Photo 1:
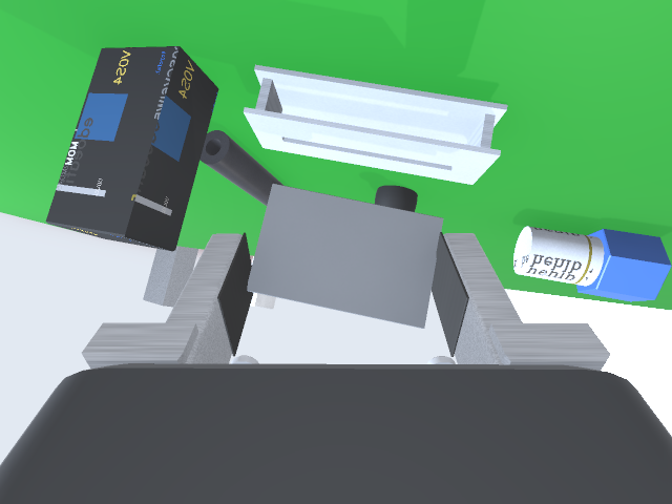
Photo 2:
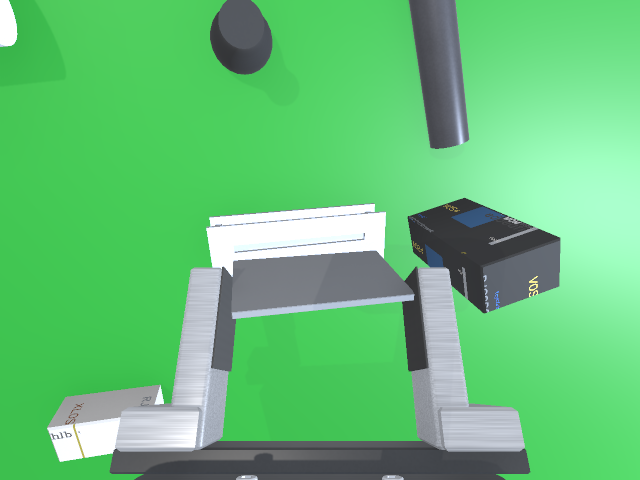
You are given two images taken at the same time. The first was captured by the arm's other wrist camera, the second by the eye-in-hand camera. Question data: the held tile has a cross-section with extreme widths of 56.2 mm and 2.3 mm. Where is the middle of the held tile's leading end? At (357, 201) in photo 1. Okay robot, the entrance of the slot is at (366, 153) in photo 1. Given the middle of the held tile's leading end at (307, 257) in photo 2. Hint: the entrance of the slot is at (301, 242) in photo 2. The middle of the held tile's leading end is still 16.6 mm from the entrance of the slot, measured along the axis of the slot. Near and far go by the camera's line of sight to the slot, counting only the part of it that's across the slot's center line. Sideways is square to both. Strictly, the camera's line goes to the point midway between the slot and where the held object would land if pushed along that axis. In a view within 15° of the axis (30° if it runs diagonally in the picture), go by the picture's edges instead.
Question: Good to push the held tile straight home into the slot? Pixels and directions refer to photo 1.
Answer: Not yet. Roll the held tile 2.3 degrees anticlockwise, as seen from its tail end. Then slide it straight in.
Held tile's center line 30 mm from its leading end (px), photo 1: (338, 291)
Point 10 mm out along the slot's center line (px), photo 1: (360, 182)
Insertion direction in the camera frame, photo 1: [0.20, -0.97, 0.14]
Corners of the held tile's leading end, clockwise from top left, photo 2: (233, 260), (375, 250), (375, 255), (234, 265)
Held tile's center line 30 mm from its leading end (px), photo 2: (324, 296)
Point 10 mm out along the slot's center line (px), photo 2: (305, 251)
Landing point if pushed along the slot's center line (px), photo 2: (301, 242)
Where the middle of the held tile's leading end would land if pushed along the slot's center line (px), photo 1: (366, 153)
